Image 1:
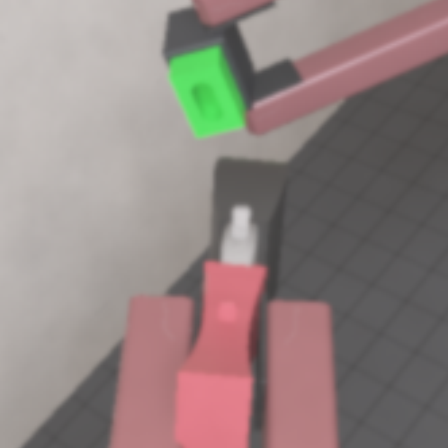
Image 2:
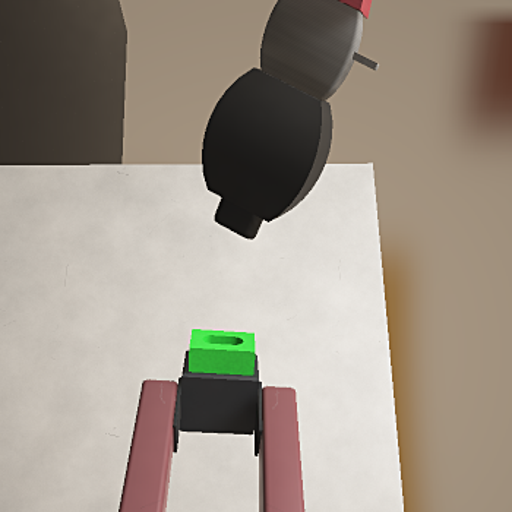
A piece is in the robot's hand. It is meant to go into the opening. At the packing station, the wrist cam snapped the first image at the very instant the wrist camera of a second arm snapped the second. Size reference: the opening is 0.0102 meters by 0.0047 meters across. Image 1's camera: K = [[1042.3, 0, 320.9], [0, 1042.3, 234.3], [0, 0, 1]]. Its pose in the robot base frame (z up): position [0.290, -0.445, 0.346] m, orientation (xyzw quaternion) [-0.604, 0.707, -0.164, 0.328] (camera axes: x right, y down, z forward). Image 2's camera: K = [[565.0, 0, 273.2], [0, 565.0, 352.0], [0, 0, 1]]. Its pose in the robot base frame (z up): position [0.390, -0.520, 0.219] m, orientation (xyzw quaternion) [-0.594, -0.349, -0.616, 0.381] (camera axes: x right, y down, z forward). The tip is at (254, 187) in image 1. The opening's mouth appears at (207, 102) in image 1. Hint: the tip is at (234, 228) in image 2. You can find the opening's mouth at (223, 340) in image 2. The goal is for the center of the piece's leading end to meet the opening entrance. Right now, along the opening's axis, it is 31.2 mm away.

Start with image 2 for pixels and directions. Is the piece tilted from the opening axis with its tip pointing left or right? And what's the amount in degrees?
18° left
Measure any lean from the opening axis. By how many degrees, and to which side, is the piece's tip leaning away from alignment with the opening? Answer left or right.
18 degrees, left
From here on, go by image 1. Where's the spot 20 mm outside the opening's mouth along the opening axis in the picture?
(201, 164)
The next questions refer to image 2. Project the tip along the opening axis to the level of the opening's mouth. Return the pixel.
(224, 361)
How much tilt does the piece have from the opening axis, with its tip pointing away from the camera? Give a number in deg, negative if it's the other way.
3
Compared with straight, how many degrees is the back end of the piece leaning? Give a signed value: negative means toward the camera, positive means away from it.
-3°
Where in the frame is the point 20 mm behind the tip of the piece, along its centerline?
(272, 134)
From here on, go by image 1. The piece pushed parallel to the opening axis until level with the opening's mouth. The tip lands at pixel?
(257, 87)
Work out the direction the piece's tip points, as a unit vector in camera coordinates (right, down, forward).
[0.01, -0.43, 0.90]
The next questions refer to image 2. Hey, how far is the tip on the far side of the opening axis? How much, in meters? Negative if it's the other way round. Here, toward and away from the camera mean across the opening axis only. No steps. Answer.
-0.011
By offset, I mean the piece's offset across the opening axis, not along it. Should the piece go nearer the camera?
No
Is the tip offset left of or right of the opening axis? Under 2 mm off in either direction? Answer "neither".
neither
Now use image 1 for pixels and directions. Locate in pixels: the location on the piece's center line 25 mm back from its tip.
(243, 247)
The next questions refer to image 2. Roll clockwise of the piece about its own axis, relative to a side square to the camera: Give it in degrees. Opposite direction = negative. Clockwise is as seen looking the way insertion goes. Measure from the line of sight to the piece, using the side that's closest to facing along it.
15
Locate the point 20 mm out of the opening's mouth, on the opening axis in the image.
(228, 263)
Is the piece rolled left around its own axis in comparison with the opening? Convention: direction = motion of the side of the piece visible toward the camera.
yes
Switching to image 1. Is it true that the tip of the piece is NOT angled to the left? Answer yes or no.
yes
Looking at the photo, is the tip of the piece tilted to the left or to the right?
To the right.
